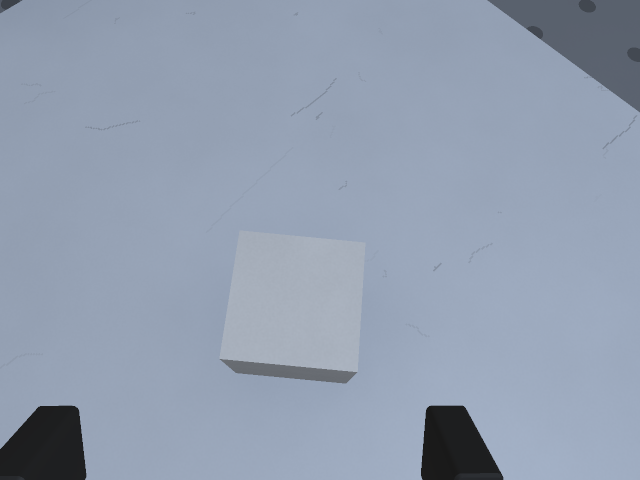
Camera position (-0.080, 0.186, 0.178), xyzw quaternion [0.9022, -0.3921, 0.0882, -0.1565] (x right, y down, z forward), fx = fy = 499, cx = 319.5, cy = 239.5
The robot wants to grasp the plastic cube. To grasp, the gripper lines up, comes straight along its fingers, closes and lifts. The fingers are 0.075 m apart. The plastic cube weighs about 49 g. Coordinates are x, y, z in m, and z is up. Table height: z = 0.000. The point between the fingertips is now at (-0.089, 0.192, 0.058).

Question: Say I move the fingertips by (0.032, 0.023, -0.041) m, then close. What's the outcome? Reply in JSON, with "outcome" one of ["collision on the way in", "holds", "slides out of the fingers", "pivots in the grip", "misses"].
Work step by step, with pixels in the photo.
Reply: Open fingertips: (168, 309) and (398, 311)
Their height above the table: 0.017 m
Way in: clear.
The fingers overlap it by 0.029 m from their tips.
Width at the pads: 0.039 m
Once gripped, the pads press on it head-on.
Weight: about 49 g
Center of mass: (296, 312)
The pads can hold that.
Answer: {"outcome": "holds"}

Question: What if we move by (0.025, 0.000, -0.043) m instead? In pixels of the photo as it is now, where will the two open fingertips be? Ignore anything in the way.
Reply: (203, 376) and (439, 376)

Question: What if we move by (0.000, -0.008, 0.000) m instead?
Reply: (108, 471) and (452, 469)

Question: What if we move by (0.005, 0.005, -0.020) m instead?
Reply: (118, 412) and (403, 411)

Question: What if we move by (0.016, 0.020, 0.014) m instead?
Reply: (59, 316) and (412, 318)

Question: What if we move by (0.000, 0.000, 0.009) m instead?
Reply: (67, 443) and (433, 441)
